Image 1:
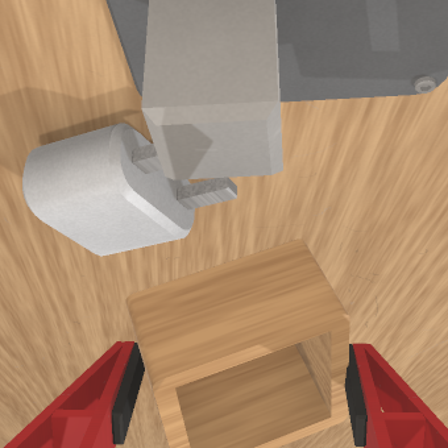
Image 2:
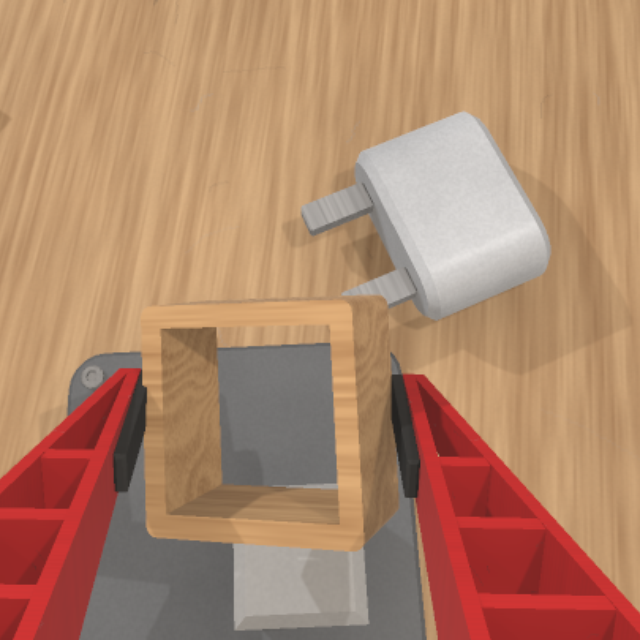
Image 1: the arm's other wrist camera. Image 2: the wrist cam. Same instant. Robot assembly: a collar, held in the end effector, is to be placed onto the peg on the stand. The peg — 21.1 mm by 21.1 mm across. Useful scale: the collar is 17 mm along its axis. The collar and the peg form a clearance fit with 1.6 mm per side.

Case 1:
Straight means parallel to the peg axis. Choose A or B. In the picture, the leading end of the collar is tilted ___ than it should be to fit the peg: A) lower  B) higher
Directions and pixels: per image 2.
B
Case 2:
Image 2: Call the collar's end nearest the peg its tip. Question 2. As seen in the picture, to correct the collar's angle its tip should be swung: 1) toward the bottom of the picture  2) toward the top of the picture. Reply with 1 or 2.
1
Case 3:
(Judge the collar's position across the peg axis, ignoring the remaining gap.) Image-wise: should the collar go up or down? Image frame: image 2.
Down
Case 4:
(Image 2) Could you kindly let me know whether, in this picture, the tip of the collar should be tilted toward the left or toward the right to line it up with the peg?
The tip should be tilted toward the left.
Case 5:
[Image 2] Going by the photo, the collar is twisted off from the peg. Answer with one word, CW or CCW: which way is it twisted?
CW
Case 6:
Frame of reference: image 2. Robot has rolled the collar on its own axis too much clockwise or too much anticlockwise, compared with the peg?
clockwise
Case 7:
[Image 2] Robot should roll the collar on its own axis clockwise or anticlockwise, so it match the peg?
anticlockwise
